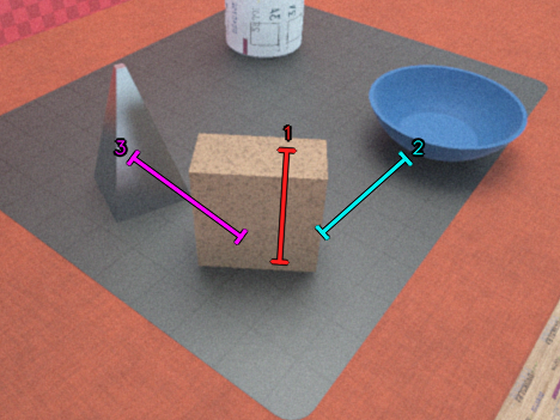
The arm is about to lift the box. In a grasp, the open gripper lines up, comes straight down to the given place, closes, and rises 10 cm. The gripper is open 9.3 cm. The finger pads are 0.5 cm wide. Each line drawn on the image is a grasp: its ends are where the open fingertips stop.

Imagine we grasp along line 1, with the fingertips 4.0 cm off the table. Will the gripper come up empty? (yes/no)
no
